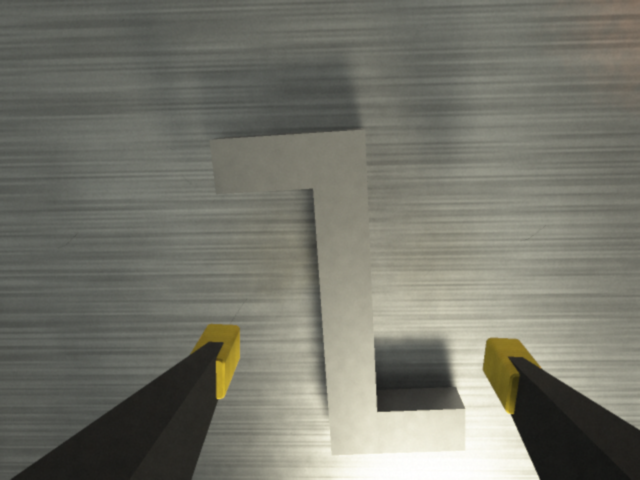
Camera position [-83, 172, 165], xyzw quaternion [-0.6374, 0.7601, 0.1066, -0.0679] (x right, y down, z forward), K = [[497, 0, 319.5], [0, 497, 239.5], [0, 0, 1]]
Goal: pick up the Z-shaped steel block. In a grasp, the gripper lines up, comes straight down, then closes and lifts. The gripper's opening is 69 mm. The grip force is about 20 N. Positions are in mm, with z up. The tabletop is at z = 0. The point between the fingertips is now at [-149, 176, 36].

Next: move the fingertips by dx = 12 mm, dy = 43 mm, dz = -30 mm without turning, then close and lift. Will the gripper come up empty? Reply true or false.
true

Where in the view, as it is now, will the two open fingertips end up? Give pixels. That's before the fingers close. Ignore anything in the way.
[128, 290] and [328, 300]
